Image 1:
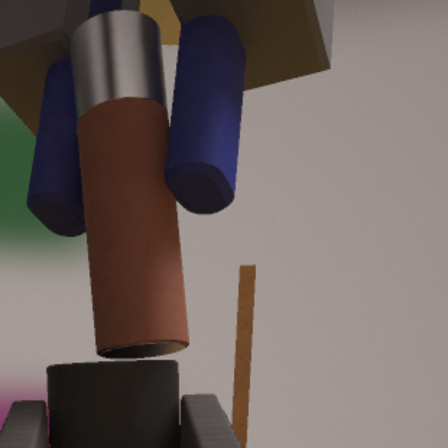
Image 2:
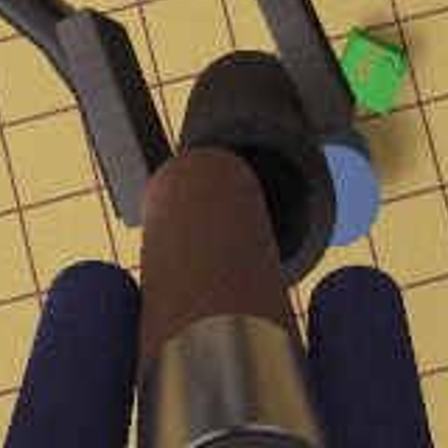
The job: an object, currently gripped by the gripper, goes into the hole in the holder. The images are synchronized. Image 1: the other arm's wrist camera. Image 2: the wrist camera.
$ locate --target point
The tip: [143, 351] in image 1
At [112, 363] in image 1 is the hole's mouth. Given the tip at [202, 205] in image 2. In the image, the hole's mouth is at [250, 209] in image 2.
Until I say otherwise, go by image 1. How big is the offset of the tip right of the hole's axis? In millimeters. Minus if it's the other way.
4.9
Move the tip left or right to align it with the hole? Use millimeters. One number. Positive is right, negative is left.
-4.9
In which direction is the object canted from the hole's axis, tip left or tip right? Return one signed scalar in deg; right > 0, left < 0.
3
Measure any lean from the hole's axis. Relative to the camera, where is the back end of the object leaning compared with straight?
Away from the camera
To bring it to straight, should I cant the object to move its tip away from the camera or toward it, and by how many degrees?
Tip away from the camera, 7°
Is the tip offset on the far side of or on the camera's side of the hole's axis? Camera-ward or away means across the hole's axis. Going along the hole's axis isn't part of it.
Camera's side
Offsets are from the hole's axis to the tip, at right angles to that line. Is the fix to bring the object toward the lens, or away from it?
Away from the lens, 3.2 mm.
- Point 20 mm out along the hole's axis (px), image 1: [107, 235]
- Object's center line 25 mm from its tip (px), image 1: [128, 193]
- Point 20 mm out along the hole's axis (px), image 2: [252, 280]
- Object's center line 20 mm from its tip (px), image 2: [213, 295]
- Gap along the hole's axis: 1.5 mm
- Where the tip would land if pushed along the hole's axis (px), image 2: [202, 201]
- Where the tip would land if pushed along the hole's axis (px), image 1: [143, 361]
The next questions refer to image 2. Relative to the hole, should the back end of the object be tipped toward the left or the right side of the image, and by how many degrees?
Toward the left side, 6 degrees
